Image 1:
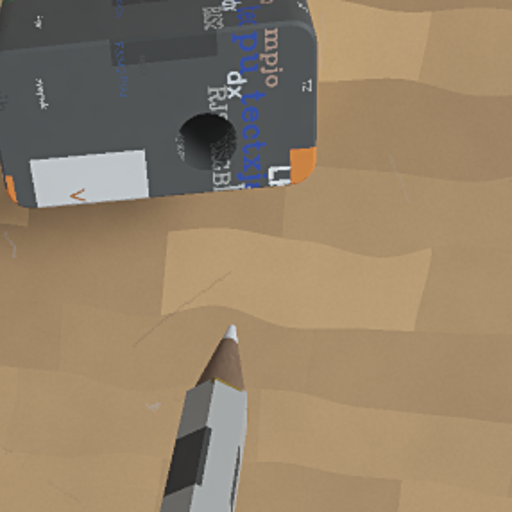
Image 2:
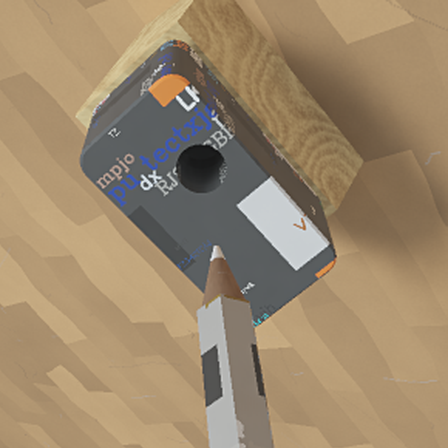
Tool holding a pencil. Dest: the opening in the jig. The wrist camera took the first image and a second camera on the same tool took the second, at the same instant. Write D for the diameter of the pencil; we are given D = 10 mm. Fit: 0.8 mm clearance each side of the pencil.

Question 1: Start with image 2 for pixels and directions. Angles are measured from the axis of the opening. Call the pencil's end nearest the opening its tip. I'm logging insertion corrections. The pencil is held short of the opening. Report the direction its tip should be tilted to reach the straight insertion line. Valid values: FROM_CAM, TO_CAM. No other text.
FROM_CAM

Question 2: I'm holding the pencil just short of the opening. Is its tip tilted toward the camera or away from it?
Toward the camera.

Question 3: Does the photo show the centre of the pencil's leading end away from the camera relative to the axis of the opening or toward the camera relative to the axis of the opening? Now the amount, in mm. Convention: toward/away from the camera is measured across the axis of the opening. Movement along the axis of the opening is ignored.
Toward, 5 mm

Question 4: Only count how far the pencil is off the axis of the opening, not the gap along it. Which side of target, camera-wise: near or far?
Near.

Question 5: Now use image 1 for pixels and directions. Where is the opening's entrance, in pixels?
(206, 142)

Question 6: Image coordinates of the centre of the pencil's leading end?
(231, 327)

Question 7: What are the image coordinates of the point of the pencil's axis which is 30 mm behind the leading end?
(210, 445)

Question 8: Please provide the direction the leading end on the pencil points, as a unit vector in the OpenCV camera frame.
[0.18, -0.65, 0.74]

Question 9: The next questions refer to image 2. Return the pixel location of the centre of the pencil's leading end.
(216, 247)

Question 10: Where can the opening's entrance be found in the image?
(201, 169)

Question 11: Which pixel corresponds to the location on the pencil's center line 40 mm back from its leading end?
(235, 395)

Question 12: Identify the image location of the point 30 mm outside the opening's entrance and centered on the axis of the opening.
(202, 220)

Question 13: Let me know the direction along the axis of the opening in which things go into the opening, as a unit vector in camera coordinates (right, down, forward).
[-0.06, -0.56, 0.82]

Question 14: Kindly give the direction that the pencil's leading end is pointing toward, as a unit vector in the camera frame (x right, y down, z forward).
[-0.11, -0.68, 0.72]

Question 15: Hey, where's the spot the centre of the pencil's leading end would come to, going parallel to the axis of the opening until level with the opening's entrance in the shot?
(212, 149)

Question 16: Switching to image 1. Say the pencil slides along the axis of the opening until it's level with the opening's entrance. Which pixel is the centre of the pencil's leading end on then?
(217, 165)
